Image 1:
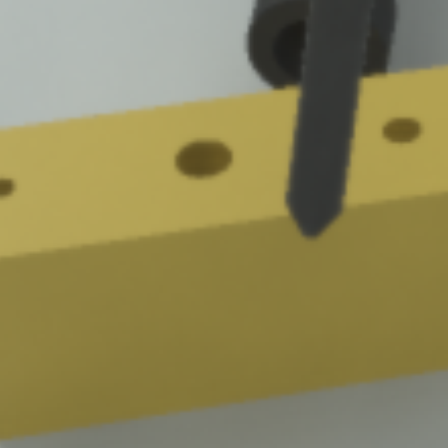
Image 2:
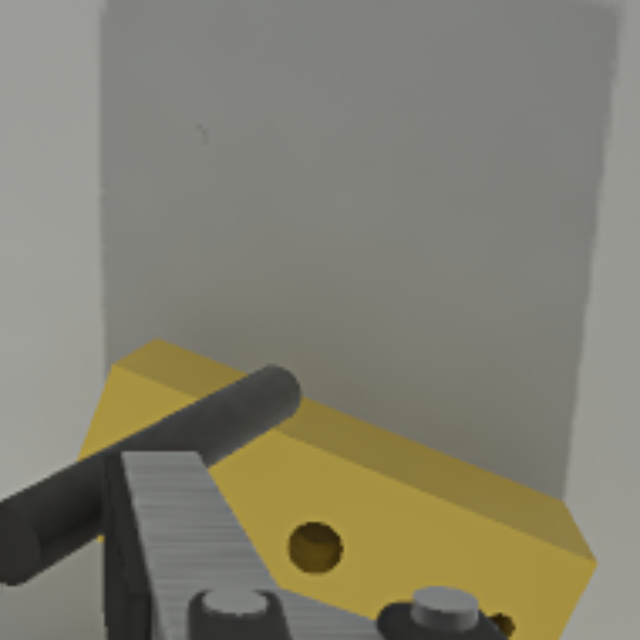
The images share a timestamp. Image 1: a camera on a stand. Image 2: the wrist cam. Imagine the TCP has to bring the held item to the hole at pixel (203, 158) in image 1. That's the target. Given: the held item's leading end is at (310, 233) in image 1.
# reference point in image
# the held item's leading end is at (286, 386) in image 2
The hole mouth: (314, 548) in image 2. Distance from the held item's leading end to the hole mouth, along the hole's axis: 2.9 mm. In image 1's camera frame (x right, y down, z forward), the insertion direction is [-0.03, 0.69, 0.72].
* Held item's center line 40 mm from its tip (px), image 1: (341, 6)
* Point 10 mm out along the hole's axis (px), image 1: (195, 111)
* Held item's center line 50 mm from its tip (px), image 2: (141, 468)
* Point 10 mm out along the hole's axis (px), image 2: (310, 565)
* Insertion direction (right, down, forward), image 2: [0.26, -0.18, 0.95]
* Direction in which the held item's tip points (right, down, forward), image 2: [0.52, -0.24, 0.82]
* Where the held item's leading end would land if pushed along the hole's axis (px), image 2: (288, 383)
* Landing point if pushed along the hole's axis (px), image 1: (312, 247)
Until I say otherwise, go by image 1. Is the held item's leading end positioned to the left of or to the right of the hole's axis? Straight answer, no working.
Right
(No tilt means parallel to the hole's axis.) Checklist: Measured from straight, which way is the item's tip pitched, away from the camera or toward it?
The tip is pitched 10° toward the camera.
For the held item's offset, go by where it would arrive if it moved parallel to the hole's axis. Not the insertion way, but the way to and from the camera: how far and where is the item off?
24 mm too close to the camera
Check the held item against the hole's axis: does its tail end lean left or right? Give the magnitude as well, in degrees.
Right, 14 deg
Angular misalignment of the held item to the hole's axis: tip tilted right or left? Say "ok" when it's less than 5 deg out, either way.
Left
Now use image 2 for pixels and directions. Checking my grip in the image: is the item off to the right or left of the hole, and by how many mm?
Left, 5 mm
